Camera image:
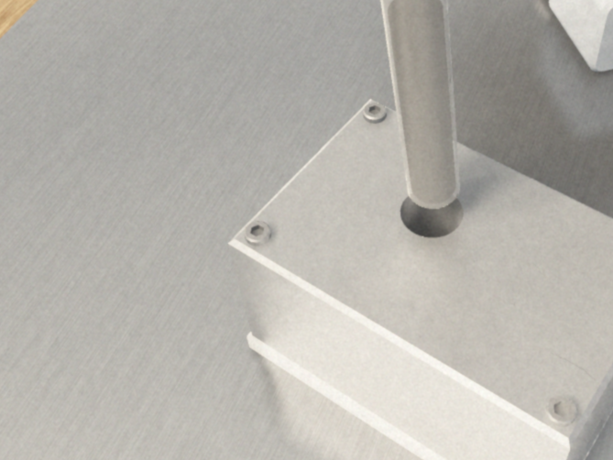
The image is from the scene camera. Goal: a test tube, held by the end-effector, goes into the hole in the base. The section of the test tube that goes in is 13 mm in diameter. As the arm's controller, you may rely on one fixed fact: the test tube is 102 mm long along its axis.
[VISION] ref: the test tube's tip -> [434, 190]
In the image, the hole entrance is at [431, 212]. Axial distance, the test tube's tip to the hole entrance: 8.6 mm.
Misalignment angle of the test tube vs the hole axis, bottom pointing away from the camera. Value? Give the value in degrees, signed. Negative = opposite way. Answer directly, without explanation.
-0.4

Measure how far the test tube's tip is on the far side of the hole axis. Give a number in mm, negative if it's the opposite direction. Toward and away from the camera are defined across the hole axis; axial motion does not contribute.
0.2

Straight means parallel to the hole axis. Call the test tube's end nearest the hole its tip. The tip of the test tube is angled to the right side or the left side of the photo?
It is angled to the right side.

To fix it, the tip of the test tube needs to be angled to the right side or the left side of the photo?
It needs to be angled to the left side.
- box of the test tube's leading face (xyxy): [410, 172, 457, 208]
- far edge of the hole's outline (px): [432, 187]
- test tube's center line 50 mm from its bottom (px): [417, 34]
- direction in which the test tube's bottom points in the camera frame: [0.09, 0.63, 0.77]
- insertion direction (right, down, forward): [-0.01, 0.62, 0.78]
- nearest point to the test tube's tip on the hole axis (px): [432, 191]
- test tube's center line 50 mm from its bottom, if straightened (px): [441, 35]
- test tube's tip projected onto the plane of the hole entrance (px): [433, 211]
